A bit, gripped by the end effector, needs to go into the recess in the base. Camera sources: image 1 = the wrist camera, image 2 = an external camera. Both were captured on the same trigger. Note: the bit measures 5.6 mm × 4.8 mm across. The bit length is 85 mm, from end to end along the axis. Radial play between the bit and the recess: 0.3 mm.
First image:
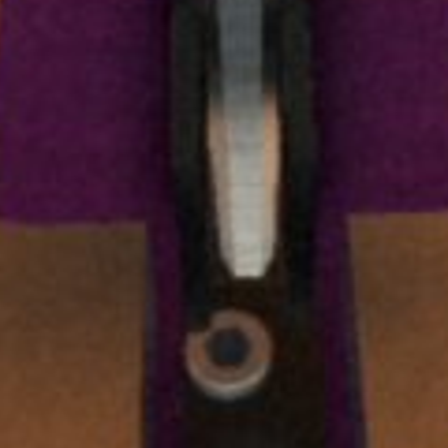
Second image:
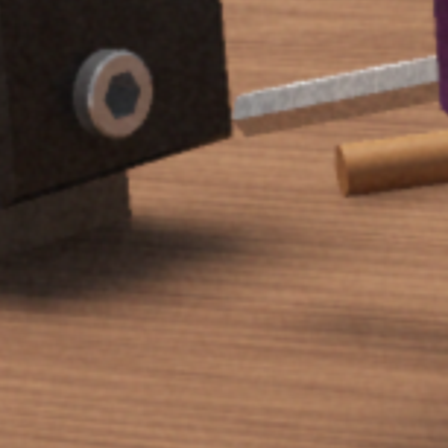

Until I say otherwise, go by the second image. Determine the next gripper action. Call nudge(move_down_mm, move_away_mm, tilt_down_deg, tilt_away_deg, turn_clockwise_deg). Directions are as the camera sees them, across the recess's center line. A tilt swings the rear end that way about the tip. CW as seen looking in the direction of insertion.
nudge(-0.2, 2.8, 13, 4, 0)
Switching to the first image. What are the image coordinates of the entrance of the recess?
(228, 347)
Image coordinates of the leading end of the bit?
(247, 255)
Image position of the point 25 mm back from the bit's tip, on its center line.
(245, 183)
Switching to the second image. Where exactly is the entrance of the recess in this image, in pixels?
(122, 95)
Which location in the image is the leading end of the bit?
(247, 115)
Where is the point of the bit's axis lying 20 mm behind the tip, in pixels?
(364, 92)
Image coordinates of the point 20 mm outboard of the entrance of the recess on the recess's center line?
(239, 112)
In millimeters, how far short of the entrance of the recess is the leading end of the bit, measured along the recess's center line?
24.2 mm
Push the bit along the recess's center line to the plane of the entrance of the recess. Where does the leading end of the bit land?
(105, 94)
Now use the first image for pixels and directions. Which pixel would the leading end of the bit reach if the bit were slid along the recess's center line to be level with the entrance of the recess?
(250, 352)
